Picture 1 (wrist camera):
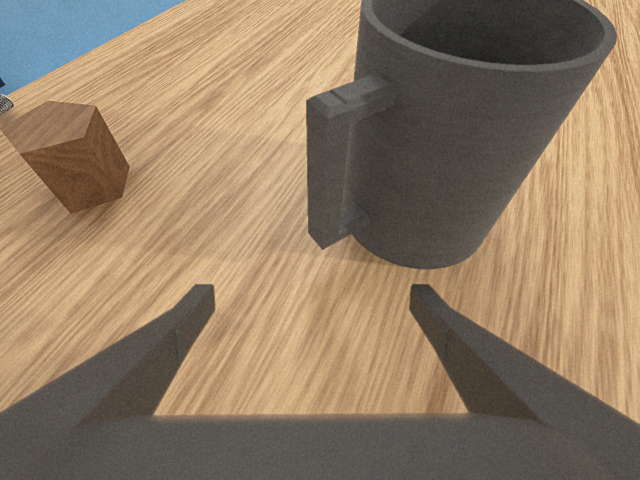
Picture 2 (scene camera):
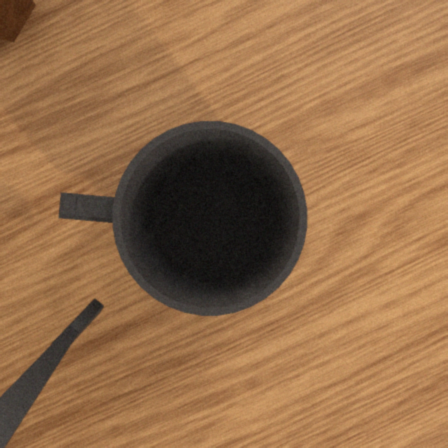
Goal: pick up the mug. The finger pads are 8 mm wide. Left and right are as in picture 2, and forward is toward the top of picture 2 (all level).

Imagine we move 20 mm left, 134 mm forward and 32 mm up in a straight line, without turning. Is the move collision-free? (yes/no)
no
